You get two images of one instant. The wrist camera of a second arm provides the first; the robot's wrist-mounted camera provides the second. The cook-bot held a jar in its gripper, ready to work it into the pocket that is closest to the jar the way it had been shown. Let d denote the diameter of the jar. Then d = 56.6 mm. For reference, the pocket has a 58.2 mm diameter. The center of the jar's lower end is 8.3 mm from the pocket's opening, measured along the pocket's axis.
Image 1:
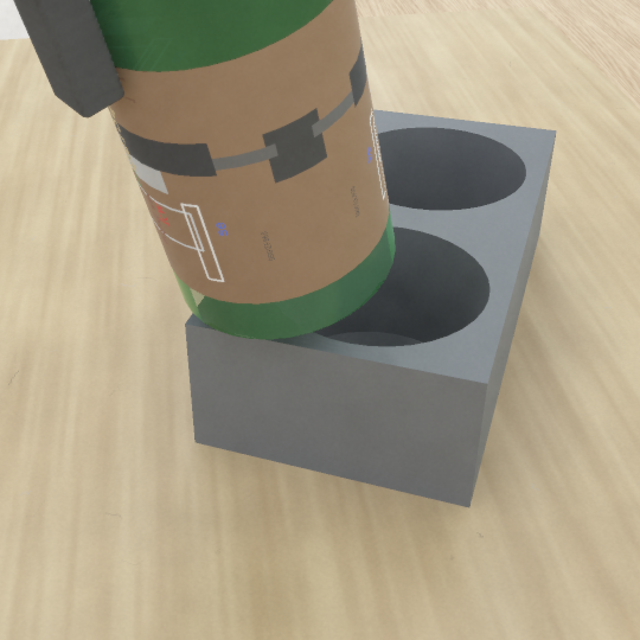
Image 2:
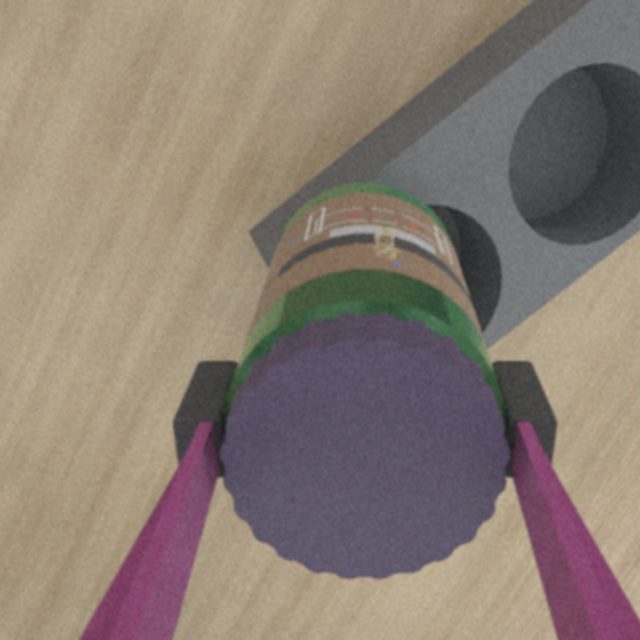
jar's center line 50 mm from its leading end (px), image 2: (365, 338)
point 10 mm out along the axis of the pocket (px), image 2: (431, 301)
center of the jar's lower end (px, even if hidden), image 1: (286, 263)
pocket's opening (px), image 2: (421, 291)
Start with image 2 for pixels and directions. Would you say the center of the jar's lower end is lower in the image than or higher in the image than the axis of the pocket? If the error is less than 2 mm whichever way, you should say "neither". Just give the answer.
higher
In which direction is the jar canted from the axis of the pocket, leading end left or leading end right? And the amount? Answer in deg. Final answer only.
right, 15°
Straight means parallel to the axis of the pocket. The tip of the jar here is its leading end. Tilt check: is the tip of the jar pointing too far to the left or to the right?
right
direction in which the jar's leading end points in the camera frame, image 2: [0.00, -0.47, 0.88]
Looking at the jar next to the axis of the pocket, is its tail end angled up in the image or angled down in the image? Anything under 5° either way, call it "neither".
neither
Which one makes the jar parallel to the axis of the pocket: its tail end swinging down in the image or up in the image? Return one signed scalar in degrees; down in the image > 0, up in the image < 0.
-2
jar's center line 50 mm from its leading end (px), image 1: (242, 103)
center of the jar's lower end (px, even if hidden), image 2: (365, 272)
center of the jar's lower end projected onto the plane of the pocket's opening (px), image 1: (287, 289)
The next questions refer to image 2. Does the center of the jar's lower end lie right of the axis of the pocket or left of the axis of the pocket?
left
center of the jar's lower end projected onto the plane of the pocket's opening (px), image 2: (358, 264)
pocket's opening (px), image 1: (378, 280)
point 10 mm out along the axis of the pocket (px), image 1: (379, 248)
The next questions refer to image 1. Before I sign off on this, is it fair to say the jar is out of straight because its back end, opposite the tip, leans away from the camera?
No
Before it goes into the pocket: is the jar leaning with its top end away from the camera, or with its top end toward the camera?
toward
